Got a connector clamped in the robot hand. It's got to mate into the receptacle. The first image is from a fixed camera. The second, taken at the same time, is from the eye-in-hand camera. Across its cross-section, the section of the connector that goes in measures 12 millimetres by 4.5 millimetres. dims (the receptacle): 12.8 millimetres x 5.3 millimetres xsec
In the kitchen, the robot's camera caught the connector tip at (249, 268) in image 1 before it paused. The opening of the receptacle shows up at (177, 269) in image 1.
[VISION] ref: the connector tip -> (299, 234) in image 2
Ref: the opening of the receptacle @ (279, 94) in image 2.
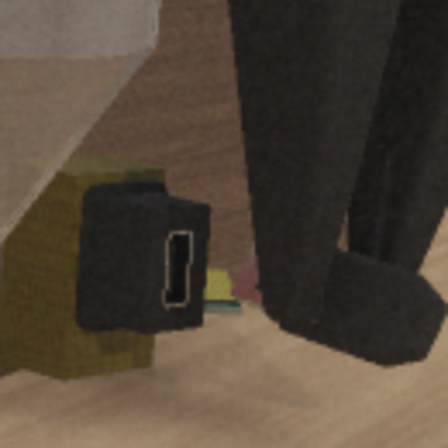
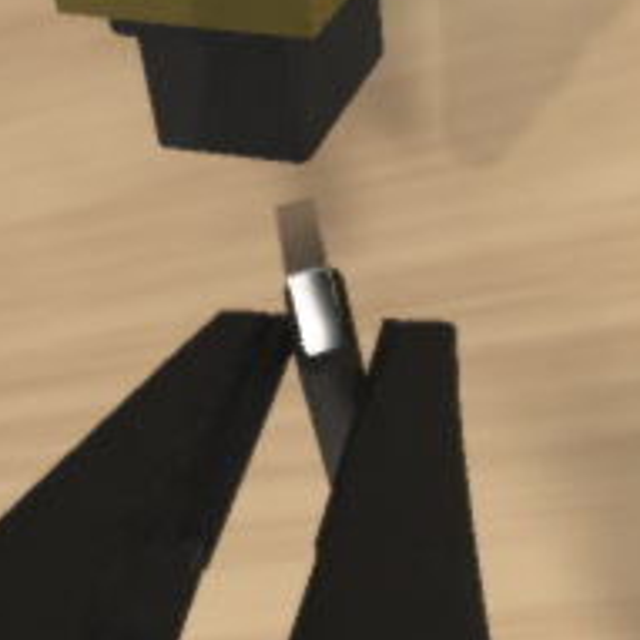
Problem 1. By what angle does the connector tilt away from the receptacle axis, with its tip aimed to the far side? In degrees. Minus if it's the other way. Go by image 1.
-3.8
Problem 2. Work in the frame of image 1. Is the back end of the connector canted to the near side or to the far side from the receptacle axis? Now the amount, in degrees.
3.8° to the far side
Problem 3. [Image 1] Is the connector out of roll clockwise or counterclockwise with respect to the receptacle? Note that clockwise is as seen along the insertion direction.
Clockwise
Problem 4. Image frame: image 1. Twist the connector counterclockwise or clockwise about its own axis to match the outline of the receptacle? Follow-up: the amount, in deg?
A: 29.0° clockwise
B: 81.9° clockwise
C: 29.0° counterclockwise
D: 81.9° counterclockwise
C
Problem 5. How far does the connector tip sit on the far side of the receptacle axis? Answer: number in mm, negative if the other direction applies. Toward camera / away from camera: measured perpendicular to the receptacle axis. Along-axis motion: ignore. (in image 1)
+1
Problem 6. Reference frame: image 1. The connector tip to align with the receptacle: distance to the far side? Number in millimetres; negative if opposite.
-1
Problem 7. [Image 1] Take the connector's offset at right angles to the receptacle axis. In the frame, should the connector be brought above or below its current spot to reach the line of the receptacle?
Below
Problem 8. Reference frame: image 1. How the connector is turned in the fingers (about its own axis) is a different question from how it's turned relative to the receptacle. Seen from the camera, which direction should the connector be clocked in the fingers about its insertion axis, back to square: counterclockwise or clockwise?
counterclockwise
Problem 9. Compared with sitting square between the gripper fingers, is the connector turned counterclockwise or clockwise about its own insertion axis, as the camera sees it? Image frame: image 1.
Clockwise
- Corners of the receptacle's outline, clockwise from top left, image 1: (169, 235), (190, 232), (185, 302), (165, 305)
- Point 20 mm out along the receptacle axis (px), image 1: (259, 289)
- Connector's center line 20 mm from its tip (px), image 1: (336, 298)
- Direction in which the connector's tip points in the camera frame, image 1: [-0.76, -0.24, 0.61]
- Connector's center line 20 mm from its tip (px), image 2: (331, 361)
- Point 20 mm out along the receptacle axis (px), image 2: (300, 247)
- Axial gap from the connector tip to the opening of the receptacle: 16 mm
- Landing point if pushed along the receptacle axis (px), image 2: (282, 110)
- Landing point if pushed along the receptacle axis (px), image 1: (185, 253)
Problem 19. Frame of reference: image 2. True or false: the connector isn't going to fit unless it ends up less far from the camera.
False
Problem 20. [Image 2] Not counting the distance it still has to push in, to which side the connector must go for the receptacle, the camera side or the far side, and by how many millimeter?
To the far side, 3 mm.
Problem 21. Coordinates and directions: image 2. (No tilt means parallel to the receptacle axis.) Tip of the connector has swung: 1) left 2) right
1
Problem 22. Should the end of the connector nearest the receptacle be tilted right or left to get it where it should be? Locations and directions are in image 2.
right
